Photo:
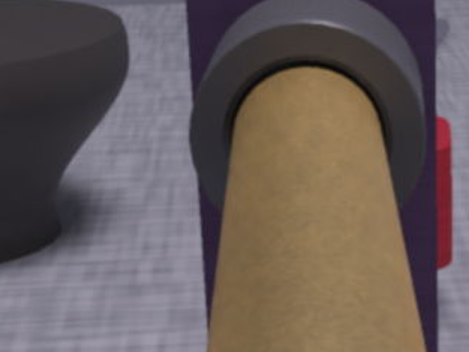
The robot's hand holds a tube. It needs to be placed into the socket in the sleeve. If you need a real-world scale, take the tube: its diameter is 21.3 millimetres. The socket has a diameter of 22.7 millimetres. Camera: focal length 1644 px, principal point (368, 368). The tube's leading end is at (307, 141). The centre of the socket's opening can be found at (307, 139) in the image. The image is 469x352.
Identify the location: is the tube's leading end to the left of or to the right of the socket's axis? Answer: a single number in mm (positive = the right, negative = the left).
0.0

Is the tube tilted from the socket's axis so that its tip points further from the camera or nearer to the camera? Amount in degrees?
Further, 1°

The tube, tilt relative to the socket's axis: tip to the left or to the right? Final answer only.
Left

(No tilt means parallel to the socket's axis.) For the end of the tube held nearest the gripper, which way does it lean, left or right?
right

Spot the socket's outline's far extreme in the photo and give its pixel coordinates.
(295, 213)

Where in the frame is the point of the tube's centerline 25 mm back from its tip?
(309, 190)

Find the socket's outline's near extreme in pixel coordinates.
(319, 62)

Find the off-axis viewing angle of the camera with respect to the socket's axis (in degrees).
15°

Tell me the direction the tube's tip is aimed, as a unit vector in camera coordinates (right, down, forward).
[-0.04, -0.39, 0.92]

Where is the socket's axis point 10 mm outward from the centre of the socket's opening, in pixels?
(304, 158)

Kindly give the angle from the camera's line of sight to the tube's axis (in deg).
15°

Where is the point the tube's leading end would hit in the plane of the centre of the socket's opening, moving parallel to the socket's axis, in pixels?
(307, 139)

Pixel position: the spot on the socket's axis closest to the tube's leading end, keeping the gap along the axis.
(307, 140)
